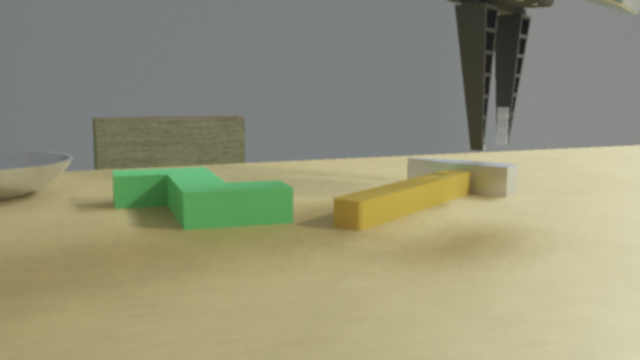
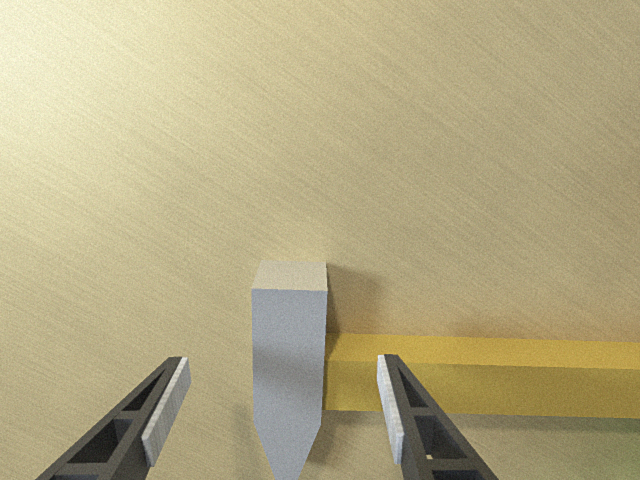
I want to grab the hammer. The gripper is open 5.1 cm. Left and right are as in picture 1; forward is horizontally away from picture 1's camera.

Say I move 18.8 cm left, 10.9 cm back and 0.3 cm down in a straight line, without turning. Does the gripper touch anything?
No
